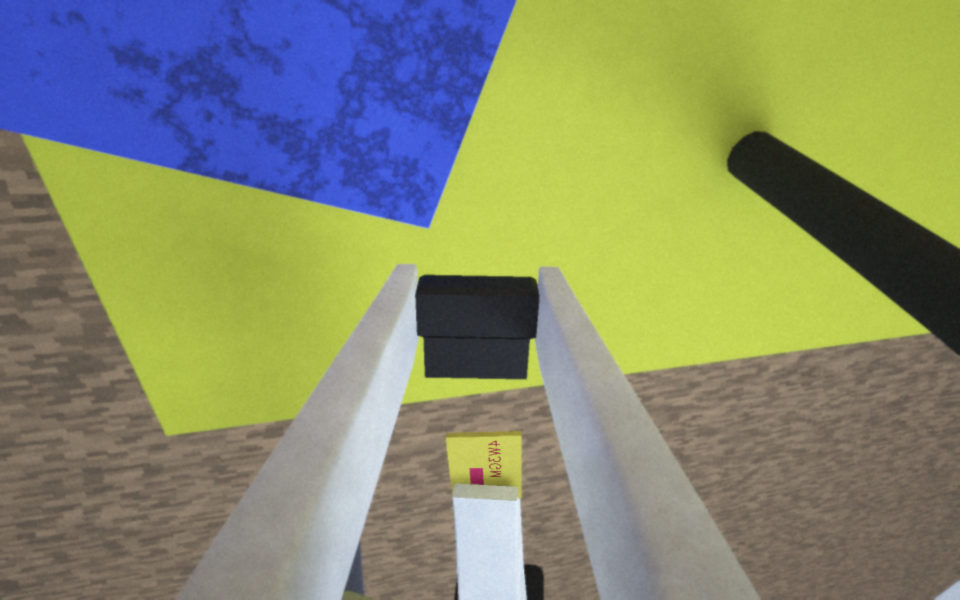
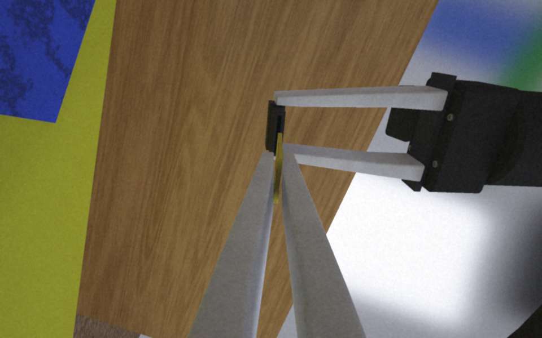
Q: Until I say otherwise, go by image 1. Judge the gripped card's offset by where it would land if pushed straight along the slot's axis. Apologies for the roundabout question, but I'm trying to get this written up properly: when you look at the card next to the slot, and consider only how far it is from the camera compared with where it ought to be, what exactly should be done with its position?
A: Move it closer to the camera

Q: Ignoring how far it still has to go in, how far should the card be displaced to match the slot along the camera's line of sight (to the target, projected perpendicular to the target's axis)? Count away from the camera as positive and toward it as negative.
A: -2 mm

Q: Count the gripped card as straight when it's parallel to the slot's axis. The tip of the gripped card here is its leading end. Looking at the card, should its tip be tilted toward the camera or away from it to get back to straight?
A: away

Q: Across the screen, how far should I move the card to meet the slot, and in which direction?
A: 3 mm to the left

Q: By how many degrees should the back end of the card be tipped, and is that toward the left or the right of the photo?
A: 3°, toward the left.
